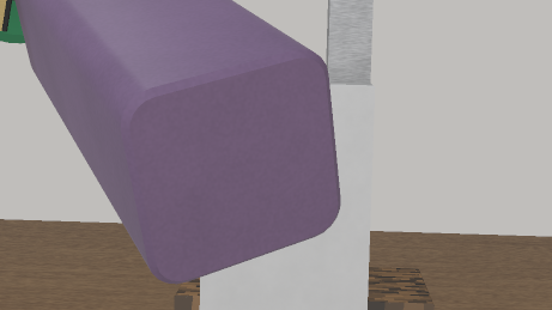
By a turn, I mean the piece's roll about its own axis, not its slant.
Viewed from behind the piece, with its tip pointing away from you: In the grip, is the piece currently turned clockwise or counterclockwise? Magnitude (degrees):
23° clockwise
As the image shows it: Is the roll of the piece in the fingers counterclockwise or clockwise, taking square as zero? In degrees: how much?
23° counterclockwise
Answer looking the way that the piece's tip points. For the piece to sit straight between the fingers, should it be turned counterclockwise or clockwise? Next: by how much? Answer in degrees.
23° counterclockwise
